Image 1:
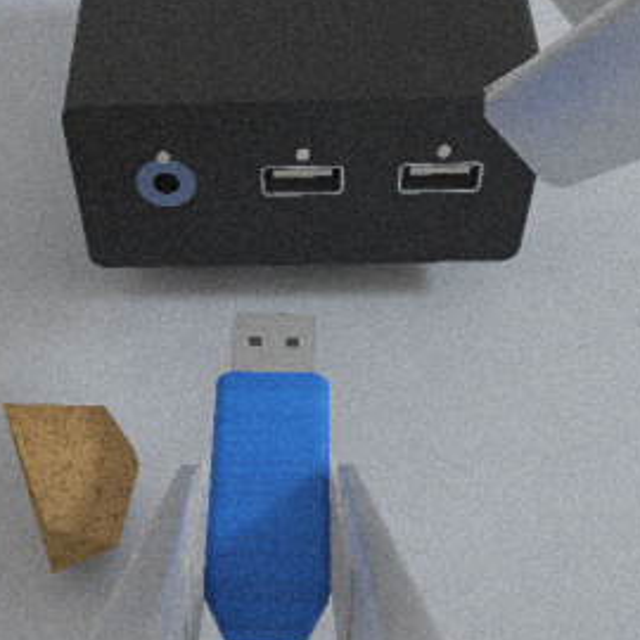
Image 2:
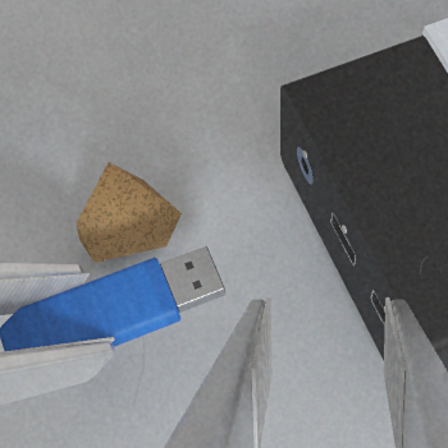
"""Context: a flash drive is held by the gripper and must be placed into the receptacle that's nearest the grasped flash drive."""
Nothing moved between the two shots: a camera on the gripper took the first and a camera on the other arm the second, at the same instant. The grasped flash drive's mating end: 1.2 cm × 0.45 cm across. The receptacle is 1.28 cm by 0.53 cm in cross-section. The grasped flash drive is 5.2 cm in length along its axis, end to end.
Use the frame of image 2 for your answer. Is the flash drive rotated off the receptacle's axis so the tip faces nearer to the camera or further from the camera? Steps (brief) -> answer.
If it were straight, the flash drive would be seen about 84° from end-on
It's seen about 87° from end-on
Its back end leans 87 - 84 = 3° further from the camera, so its tip points nearer to the camera
=> Nearer
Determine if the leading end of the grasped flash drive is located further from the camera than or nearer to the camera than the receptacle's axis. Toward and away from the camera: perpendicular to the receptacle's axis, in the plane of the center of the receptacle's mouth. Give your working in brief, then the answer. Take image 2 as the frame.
Image 2: tip at (216, 270), receptacle at (343, 239)
Image 1: tip at (274, 322), receptacle at (302, 180)
Let g be the gap along the axis, d the offset away from image 2's camera, and s the offset downward in image 2
s ≈ -4.3 mm
In image 2 it looks 30.7 mm out along the axis: 0.97 g + 0.25 d = 30.7
In image 1 it looks 20.2 mm out along the axis: 0.65 g + 0.69 d + 0.32 s = 20.2
Solving: g = 31.2 mm, d = 1.9 mm
=> Further
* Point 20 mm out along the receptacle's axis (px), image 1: (304, 267)
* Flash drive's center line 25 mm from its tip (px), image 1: (270, 461)
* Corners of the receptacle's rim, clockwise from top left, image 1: (263, 168), (341, 167), (340, 192), (264, 193)
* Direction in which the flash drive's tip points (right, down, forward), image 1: [0.04, -0.85, 0.53]
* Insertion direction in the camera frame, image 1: [0.02, -0.83, 0.56]
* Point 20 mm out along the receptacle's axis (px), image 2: (268, 269)
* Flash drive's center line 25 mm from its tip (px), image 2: (117, 308)
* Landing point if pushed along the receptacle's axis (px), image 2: (335, 223)
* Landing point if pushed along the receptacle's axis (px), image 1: (274, 180)
